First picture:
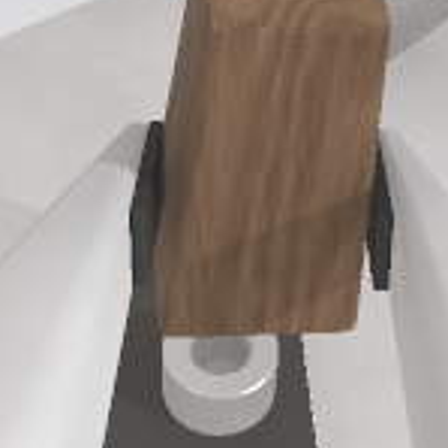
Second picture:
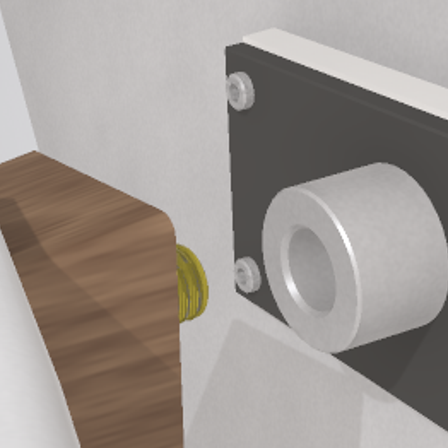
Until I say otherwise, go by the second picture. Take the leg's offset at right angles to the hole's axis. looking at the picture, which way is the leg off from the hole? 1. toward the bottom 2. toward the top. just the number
2
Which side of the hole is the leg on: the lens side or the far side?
the lens side
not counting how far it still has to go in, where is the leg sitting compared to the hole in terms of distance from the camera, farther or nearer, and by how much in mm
nearer, 2.4 mm
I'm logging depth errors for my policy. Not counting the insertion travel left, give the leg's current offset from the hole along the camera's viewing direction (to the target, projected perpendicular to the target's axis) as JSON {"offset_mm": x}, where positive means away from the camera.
{"offset_mm": -2.4}
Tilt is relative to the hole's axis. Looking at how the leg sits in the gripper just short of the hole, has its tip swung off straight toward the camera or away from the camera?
Its tip has swung 5.5° away from the camera.
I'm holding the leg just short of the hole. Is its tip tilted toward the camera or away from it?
Away from the camera.
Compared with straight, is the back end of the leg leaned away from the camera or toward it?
Toward the camera
